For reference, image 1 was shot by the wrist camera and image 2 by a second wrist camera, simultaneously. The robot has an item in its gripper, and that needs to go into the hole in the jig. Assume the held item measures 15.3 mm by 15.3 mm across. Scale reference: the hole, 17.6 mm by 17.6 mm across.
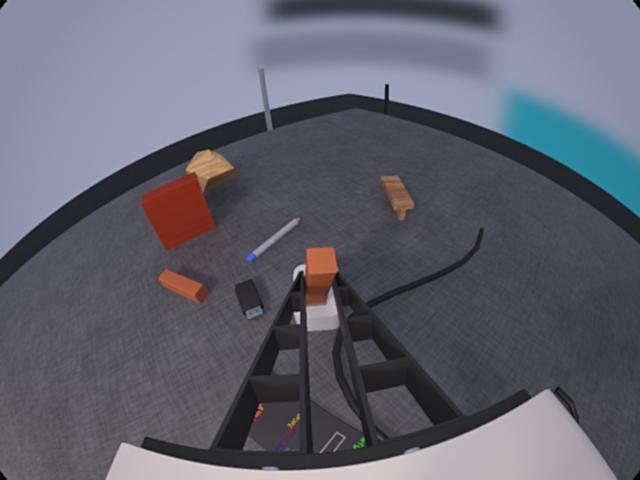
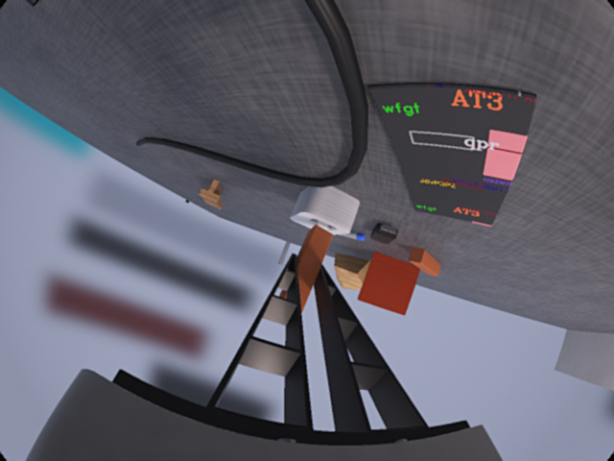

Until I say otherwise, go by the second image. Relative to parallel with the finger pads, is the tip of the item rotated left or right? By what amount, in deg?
Right, 7 deg

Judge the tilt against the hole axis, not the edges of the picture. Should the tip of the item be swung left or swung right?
It should be swung left.

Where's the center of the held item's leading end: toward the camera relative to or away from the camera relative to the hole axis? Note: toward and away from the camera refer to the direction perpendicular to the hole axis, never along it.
Toward

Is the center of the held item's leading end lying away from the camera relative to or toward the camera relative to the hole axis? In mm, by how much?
Toward, 3.3 mm

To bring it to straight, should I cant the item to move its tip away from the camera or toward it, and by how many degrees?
Tip toward the camera, 19°
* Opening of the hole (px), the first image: (315, 294)
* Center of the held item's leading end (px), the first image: (314, 293)
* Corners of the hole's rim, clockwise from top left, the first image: (304, 286), (325, 285), (327, 303), (304, 305)
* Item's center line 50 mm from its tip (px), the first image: (320, 267)
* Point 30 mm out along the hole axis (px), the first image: (311, 270)
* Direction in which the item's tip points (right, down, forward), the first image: [-0.08, 0.50, 0.86]
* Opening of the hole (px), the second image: (321, 224)
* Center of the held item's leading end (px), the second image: (320, 233)
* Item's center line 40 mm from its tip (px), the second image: (299, 282)
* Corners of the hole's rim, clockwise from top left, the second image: (308, 221), (315, 219), (336, 228), (327, 230)
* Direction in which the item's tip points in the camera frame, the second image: [0.37, -0.80, 0.47]
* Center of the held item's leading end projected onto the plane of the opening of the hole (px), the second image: (323, 224)
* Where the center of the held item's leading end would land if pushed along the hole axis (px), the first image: (315, 298)
